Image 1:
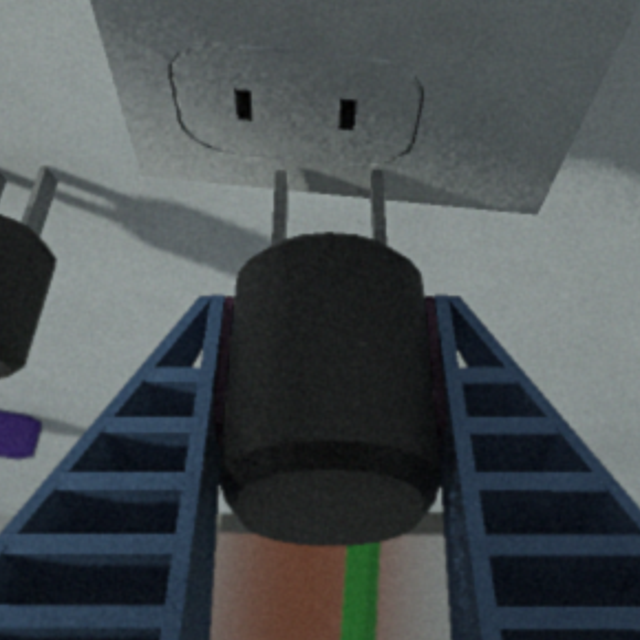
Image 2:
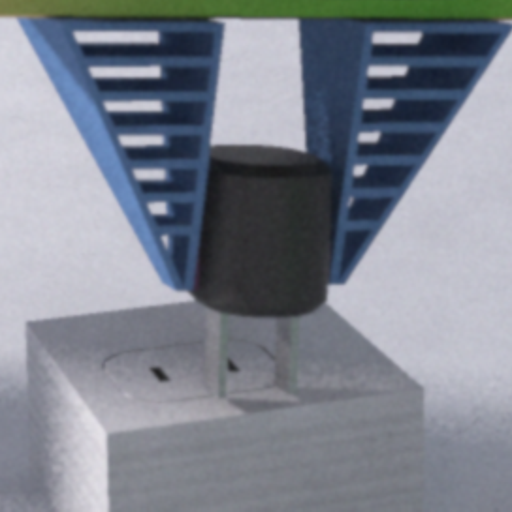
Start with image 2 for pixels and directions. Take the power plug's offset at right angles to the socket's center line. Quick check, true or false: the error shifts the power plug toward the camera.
True
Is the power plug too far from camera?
No
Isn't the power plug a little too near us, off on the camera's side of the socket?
Yes
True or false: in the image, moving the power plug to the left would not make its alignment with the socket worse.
True
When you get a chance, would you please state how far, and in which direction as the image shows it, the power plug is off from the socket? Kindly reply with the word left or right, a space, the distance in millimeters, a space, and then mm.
right 9 mm
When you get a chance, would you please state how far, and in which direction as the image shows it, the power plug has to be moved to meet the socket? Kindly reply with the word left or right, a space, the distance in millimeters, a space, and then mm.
left 9 mm
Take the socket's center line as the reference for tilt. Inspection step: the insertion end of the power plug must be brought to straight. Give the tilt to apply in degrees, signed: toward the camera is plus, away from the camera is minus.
-8°
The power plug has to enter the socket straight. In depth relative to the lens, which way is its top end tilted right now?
Away from the lens
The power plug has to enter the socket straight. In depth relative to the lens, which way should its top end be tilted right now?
Toward the lens
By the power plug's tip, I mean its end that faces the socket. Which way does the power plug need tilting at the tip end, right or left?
Right
